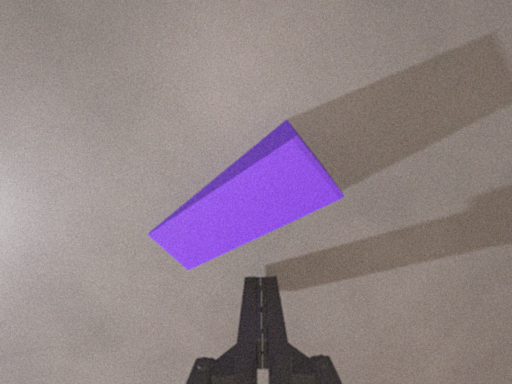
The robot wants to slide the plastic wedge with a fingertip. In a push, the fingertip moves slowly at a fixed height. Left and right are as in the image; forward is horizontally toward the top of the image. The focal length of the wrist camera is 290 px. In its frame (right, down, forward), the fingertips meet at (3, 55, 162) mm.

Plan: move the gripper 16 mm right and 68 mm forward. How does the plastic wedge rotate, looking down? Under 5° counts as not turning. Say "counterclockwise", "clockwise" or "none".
counterclockwise

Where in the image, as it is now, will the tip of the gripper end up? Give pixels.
(295, 176)
